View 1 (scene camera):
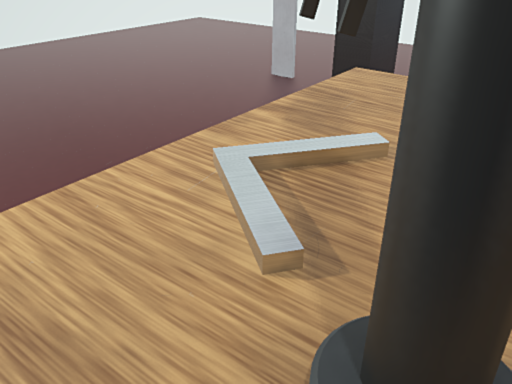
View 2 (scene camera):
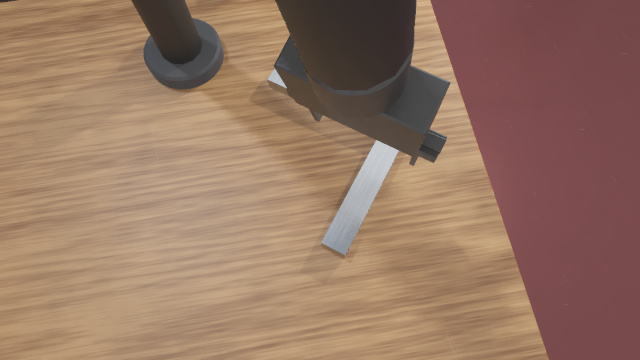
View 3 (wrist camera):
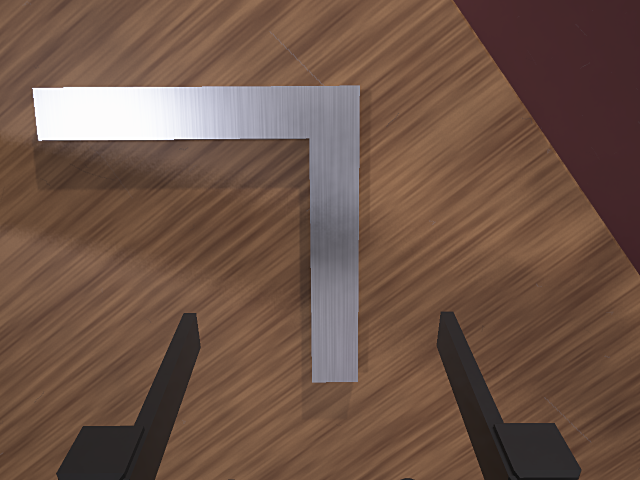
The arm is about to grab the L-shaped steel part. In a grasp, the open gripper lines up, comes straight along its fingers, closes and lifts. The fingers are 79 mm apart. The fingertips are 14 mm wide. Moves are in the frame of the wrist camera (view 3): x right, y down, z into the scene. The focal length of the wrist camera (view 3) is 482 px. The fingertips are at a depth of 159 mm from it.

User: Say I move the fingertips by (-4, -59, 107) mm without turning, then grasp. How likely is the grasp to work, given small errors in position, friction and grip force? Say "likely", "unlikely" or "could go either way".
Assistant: could go either way

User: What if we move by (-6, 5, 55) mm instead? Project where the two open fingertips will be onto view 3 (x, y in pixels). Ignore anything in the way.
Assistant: (217, 317) and (394, 316)

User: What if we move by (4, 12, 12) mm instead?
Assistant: (219, 356) and (440, 355)

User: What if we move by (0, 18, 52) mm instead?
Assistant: (228, 347) and (409, 346)

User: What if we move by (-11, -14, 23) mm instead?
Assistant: (183, 279) and (392, 278)

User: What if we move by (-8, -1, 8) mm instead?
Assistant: (180, 321) and (408, 320)

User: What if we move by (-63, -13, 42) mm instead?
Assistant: (74, 279) and (263, 278)

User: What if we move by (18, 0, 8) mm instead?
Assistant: (255, 325) and (483, 323)
